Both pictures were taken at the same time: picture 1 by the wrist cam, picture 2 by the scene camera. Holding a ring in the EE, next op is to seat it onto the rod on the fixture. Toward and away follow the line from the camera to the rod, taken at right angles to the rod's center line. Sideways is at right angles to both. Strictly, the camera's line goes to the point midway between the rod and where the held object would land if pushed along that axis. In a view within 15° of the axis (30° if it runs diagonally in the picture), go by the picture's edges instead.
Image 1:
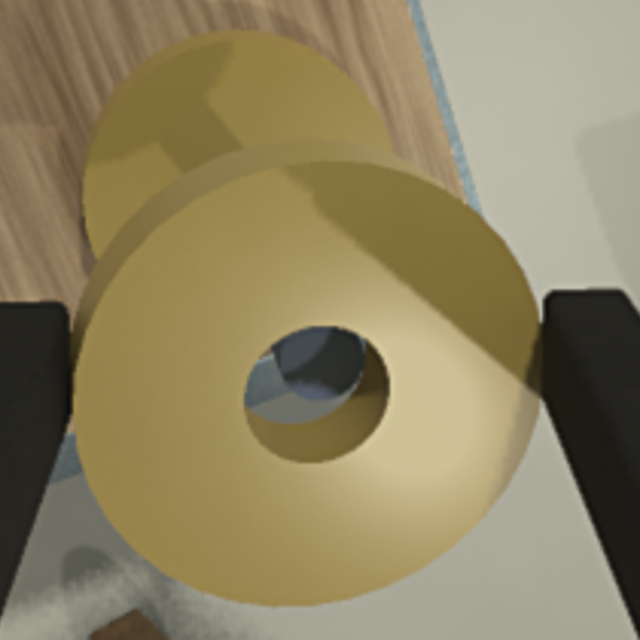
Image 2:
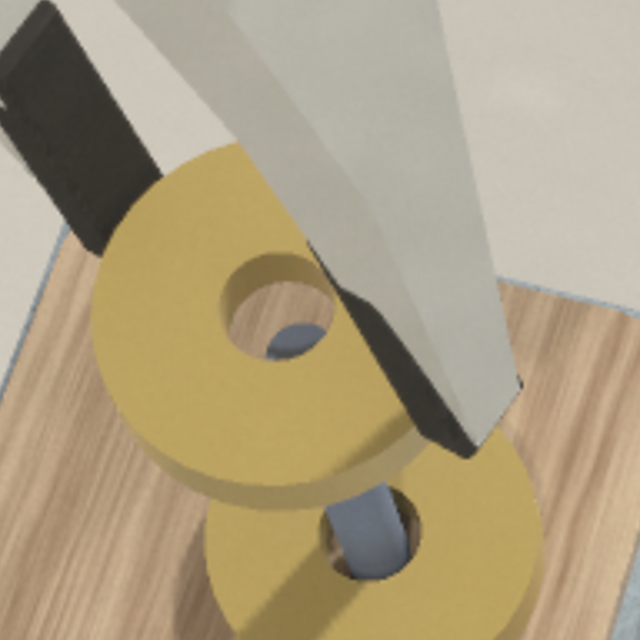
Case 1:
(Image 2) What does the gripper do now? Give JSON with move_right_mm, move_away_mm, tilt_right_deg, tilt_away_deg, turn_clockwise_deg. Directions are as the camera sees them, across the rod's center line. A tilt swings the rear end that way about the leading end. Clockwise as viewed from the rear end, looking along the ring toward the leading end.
{"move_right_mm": 0.7, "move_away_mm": -2.5, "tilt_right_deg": -2, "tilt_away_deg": 2, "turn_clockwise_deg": 0}
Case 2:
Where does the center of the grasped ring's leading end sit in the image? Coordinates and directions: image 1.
(297, 359)
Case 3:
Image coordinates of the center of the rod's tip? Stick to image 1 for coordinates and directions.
(322, 361)
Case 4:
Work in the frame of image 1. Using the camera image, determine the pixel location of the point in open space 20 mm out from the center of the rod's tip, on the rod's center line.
(372, 464)
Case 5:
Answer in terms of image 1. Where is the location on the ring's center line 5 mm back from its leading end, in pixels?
(310, 381)
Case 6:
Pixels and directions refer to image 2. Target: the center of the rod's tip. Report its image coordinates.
(301, 356)
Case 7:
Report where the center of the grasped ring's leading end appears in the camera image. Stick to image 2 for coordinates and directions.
(286, 335)
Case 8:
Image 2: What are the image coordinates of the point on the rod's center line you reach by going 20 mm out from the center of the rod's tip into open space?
(271, 279)
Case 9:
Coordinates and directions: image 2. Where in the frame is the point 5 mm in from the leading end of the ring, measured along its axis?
(280, 317)
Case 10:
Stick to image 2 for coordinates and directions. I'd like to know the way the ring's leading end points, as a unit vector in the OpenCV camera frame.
[0.21, 0.47, 0.86]
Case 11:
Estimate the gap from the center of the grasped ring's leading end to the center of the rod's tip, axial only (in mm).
0.9 mm
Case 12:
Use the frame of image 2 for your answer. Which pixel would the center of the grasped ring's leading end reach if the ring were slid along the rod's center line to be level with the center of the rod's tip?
(287, 338)
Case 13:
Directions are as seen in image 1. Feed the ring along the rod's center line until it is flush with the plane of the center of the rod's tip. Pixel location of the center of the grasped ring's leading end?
(295, 355)
